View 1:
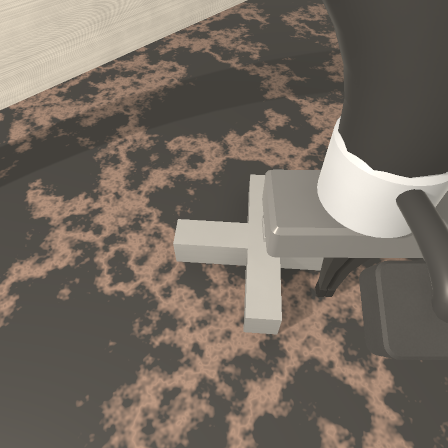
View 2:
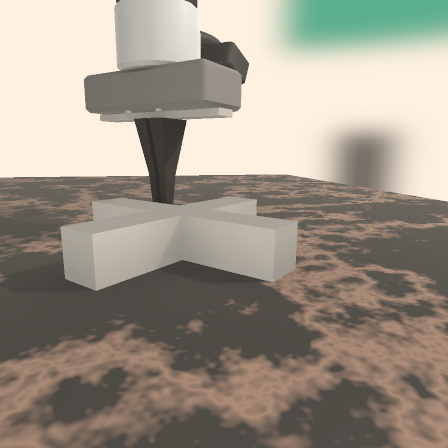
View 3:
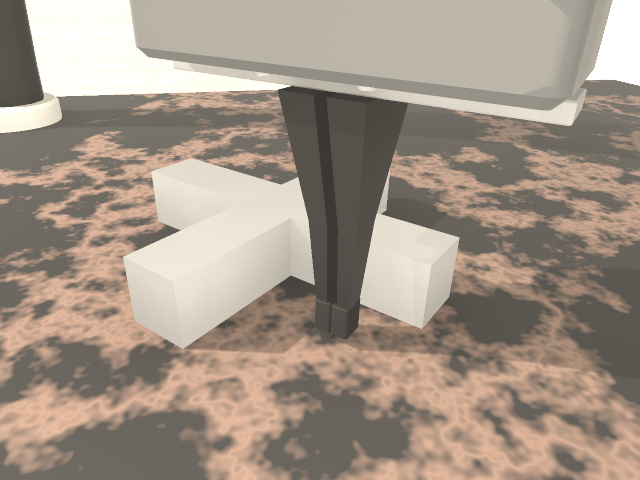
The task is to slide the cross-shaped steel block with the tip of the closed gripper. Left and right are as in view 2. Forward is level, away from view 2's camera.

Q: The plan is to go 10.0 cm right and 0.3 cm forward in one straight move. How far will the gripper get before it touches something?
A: About 4.5 cm
